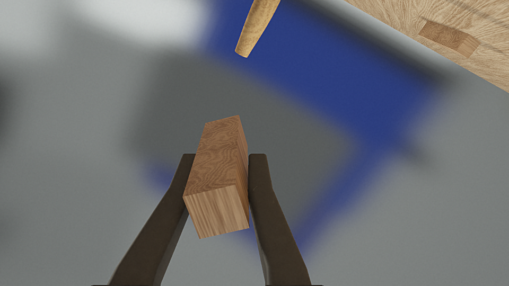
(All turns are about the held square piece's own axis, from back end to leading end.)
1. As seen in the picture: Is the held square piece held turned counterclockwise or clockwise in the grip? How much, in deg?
Counterclockwise, 14°
